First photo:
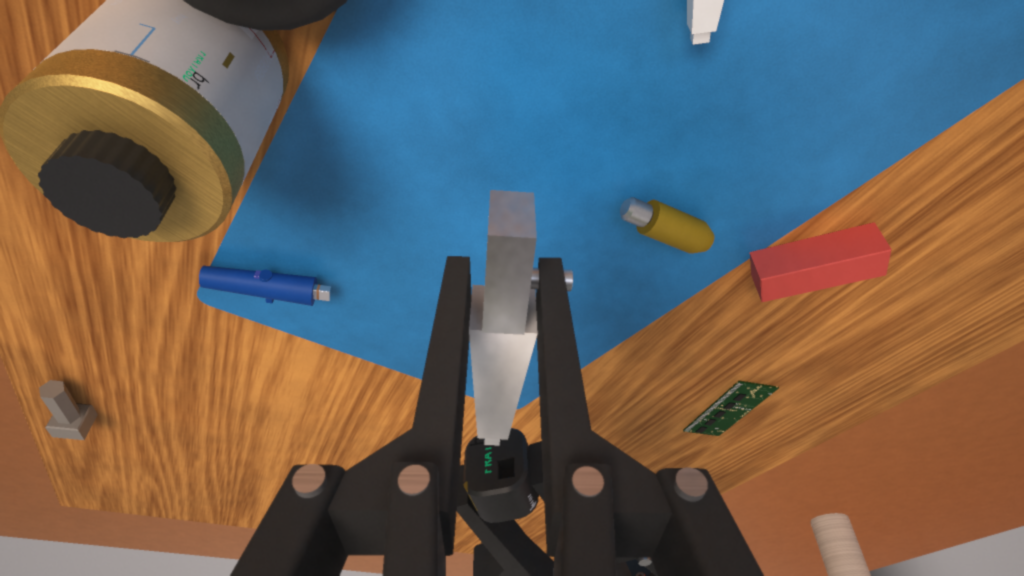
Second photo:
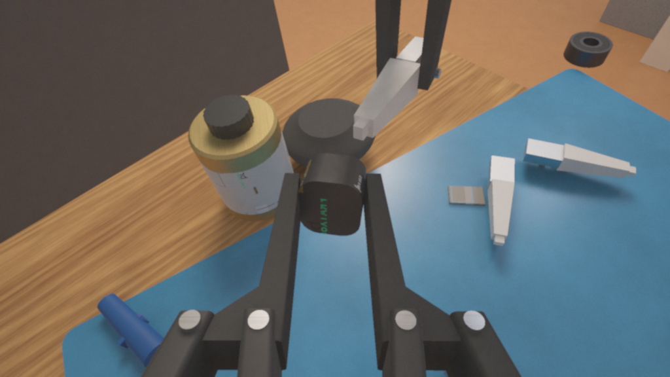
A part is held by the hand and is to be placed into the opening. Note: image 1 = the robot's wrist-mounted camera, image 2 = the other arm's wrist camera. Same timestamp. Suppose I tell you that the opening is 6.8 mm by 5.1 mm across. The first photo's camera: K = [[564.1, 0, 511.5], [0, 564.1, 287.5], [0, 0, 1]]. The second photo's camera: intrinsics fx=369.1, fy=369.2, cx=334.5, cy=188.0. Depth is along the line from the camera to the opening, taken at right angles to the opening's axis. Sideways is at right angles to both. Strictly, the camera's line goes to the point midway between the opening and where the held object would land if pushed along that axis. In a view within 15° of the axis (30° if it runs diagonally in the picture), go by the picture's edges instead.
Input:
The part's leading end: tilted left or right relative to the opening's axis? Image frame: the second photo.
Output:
Left
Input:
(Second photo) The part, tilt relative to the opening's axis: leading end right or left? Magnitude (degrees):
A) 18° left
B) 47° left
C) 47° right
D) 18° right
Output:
A
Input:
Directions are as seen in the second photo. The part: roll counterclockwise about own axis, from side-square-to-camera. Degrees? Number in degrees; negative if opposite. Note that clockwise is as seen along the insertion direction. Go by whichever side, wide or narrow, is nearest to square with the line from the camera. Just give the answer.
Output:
-31
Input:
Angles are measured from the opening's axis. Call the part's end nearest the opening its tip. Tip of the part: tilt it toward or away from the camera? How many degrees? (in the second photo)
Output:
Toward, 6°
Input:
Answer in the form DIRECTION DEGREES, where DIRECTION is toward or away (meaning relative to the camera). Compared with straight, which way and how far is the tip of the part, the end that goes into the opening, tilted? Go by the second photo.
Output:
away 6
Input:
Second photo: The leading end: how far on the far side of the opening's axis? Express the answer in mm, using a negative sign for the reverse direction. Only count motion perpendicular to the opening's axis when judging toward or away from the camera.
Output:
-4
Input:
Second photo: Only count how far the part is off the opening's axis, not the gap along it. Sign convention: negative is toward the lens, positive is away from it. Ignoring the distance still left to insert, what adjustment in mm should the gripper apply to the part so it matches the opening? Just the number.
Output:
4
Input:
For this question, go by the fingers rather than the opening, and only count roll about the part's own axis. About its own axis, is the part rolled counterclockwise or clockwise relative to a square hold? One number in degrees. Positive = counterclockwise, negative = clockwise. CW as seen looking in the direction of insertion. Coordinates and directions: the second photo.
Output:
0
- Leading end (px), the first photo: (492, 436)
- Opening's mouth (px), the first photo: (505, 468)
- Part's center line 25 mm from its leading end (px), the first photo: (497, 379)
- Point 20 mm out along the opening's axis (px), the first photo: (487, 427)
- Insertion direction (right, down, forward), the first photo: [0.26, 0.77, 0.58]
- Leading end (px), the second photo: (358, 133)
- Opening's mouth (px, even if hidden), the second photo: (347, 171)
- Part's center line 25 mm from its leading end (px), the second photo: (383, 102)
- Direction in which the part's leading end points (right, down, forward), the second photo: [-0.47, 0.63, -0.62]
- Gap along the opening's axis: 20 mm
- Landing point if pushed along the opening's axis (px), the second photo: (351, 164)
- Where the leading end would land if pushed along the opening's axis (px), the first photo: (510, 476)
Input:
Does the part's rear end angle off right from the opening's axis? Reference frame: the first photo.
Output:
Yes
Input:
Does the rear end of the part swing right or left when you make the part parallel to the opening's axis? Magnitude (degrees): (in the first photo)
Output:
17° left
